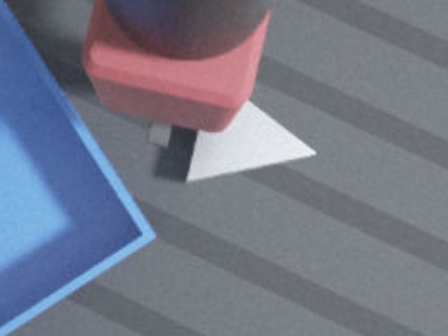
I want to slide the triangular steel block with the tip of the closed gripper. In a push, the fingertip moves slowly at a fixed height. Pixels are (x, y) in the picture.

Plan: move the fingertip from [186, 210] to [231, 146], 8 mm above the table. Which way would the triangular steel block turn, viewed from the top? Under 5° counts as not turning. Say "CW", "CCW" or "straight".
CW
